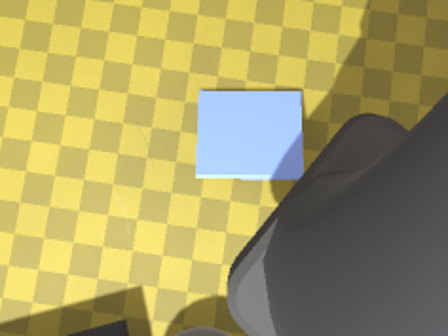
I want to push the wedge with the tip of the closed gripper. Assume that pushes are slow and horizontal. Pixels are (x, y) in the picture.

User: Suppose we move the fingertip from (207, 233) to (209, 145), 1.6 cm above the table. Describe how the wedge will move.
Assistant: It slides, and turns clockwise by about 35° (seen from above).
